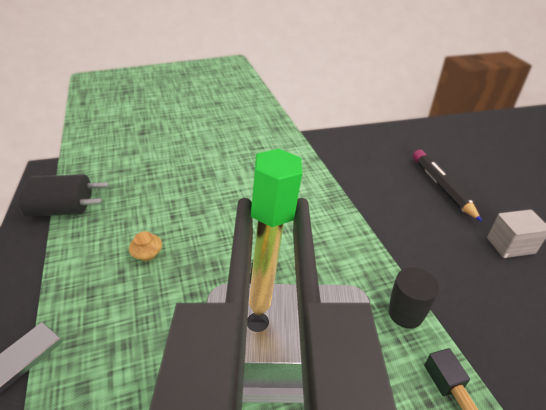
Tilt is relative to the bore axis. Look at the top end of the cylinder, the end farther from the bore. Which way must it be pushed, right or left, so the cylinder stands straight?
Left

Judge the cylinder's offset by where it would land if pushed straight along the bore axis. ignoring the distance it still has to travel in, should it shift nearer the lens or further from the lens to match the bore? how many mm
nearer the lens, 2 mm
